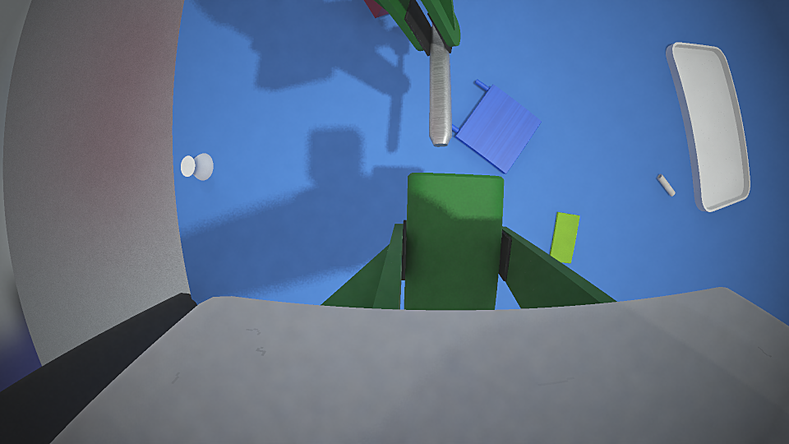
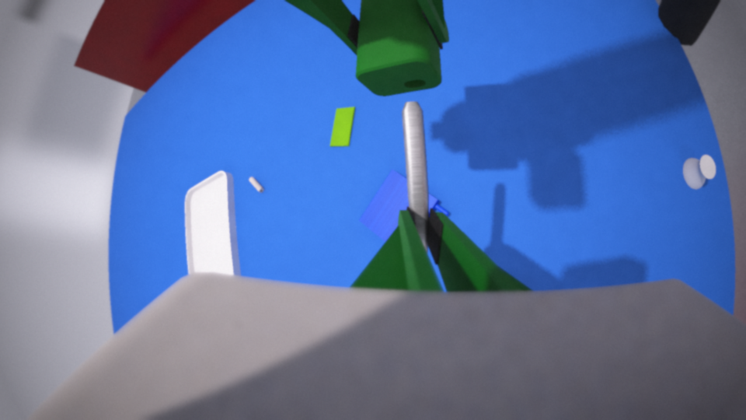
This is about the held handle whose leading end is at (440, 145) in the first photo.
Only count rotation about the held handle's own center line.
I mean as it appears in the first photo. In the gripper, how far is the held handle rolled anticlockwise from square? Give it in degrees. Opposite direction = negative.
-7.8

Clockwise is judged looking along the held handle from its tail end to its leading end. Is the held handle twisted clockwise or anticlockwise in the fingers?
Anticlockwise

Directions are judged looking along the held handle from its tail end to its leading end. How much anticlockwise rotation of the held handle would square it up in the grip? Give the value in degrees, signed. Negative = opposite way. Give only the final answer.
-7.8
